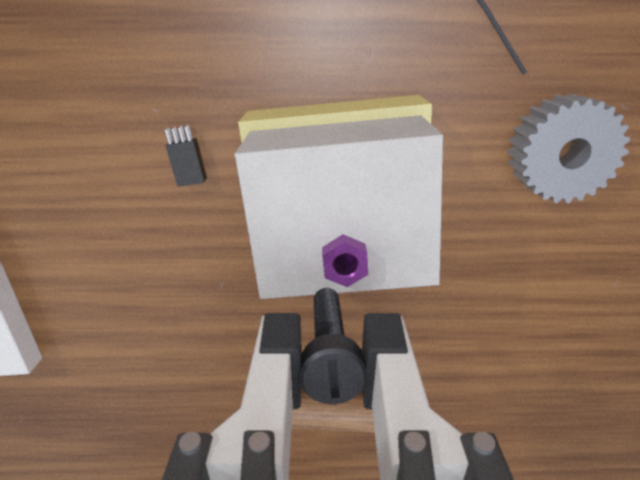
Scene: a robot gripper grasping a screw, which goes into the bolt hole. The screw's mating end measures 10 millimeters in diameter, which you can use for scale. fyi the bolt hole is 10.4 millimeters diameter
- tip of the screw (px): (326, 298)
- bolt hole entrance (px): (345, 265)
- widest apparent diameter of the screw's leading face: 25 px
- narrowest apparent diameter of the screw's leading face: 22 px
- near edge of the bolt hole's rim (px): (345, 254)
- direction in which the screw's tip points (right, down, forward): [-0.03, -0.35, 0.94]
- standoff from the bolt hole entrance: 19 mm
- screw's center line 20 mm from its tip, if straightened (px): (326, 330)
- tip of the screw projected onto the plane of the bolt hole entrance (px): (325, 273)
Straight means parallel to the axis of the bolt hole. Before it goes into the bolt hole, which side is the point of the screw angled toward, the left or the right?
It's angled toward the left.
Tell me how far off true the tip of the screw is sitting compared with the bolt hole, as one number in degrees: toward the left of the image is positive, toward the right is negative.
2°
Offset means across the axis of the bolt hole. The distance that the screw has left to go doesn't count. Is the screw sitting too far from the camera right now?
Yes
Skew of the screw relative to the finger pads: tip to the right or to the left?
left
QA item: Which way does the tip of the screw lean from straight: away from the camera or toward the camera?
The tip leans 5° away from the camera.
